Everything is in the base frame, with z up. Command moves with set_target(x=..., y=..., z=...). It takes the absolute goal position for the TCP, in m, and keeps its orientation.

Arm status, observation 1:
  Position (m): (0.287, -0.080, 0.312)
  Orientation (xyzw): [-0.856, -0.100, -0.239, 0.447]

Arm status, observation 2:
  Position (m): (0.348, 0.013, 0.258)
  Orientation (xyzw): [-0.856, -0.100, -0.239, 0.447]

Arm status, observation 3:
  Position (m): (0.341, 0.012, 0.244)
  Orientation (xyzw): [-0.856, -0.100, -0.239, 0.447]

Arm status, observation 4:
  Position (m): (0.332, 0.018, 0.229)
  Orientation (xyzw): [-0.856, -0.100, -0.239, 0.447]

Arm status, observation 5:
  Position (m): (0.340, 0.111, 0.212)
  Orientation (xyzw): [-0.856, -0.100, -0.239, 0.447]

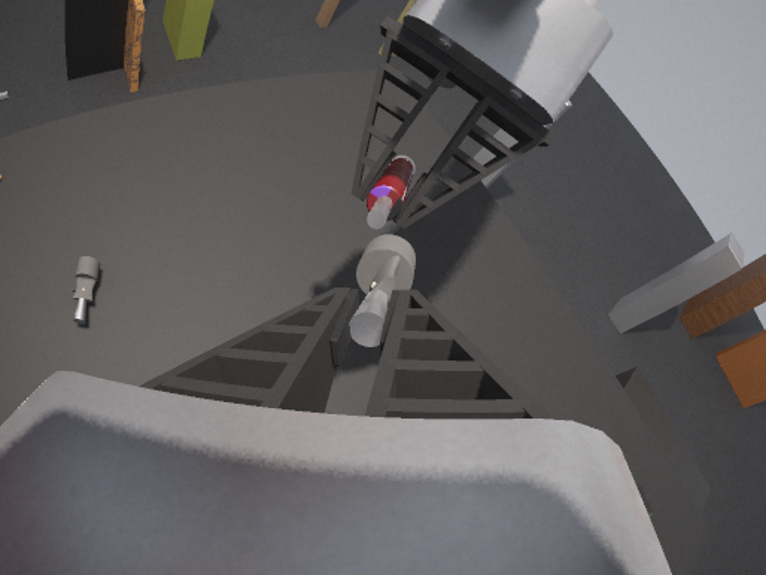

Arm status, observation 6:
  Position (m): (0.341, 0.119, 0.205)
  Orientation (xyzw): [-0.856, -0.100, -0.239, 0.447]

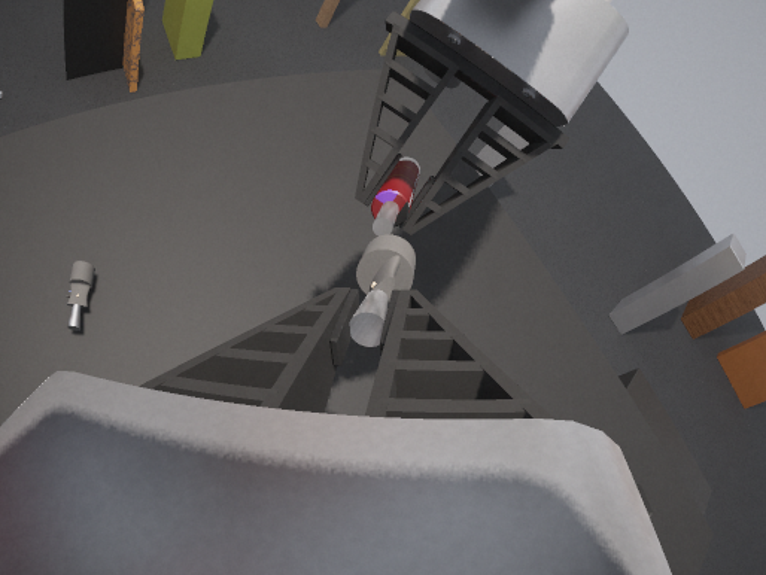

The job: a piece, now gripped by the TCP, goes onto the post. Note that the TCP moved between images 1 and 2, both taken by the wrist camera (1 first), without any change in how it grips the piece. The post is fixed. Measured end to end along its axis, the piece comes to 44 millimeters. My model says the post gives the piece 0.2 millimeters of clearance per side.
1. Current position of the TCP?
(0.341, 0.119, 0.205)

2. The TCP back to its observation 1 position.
set_target(x=0.287, y=-0.080, z=0.312)
